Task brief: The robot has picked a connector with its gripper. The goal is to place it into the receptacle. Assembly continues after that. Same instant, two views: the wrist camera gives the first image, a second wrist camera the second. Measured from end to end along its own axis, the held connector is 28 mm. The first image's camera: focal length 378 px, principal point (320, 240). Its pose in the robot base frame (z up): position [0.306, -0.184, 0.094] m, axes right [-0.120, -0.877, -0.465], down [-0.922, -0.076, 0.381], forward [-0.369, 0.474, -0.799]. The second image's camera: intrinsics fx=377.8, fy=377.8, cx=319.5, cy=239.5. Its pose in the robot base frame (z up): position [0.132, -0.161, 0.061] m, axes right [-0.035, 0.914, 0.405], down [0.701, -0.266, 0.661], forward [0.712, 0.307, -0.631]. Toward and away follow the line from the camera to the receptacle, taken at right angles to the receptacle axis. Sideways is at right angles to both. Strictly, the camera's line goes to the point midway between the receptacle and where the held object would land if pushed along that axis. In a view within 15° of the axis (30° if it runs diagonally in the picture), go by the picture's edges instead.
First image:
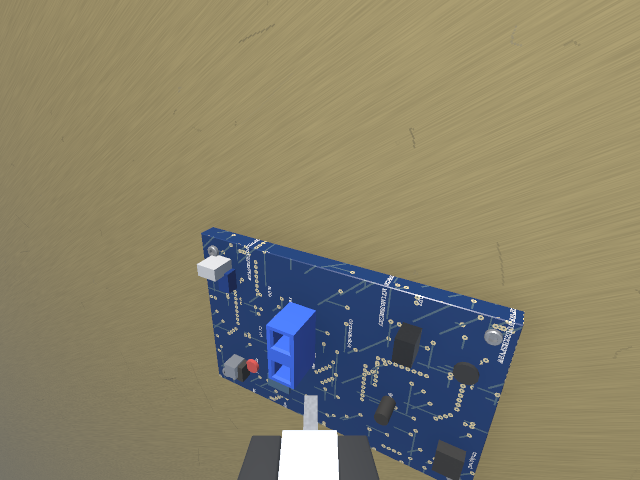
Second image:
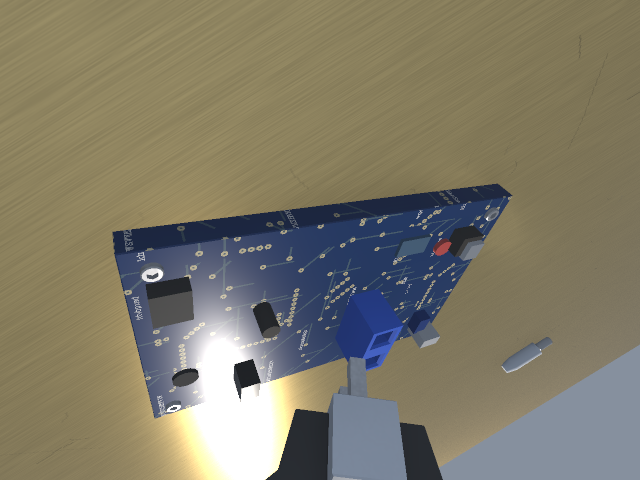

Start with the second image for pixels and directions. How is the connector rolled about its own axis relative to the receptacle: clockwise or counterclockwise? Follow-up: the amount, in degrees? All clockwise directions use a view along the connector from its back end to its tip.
0°

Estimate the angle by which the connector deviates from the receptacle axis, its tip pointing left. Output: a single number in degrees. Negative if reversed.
-21

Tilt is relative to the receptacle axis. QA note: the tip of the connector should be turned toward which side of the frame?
Left

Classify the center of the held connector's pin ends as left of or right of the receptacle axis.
Left

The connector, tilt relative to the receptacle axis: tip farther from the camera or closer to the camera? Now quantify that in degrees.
Farther, 19°

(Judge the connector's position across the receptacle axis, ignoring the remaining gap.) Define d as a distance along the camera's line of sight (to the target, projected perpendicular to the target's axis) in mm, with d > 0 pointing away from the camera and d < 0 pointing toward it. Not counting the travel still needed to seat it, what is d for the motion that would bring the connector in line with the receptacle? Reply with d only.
13.8

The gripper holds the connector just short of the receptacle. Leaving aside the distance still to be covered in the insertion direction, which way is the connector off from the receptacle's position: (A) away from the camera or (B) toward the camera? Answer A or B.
B
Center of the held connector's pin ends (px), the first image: (311, 413)
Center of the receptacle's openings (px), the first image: (280, 358)
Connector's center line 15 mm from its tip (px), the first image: (310, 467)
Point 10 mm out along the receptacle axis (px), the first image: (261, 380)
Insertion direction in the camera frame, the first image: [0.46, -0.38, 0.80]
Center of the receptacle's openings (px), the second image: (377, 351)
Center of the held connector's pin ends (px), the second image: (350, 377)
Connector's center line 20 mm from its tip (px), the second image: (352, 463)
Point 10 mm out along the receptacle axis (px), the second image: (396, 382)
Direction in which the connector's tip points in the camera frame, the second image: [0.04, -0.58, 0.81]
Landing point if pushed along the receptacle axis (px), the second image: (337, 351)
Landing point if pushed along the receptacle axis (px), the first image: (323, 394)
